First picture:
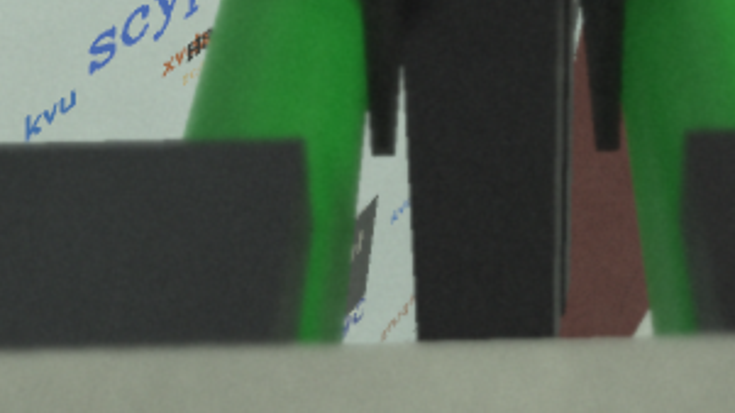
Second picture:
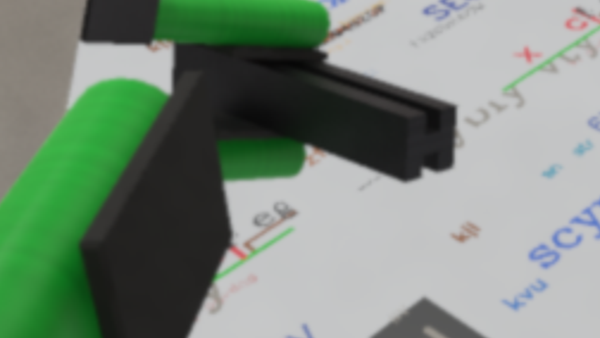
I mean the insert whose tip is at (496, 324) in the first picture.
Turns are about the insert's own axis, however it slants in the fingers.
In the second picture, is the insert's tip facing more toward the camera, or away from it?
Toward

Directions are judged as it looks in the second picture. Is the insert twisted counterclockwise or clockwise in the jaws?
Counterclockwise

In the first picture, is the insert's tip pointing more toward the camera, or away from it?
Away
